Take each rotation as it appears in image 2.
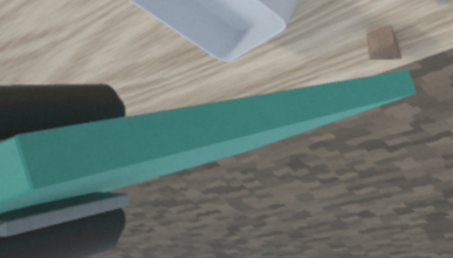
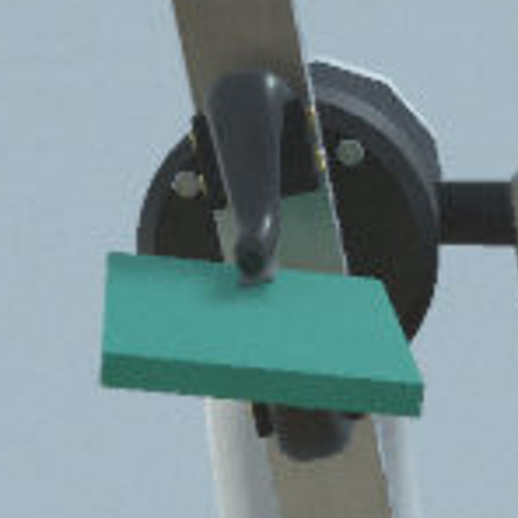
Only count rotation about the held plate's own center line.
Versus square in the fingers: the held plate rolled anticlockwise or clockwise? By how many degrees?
18 degrees clockwise
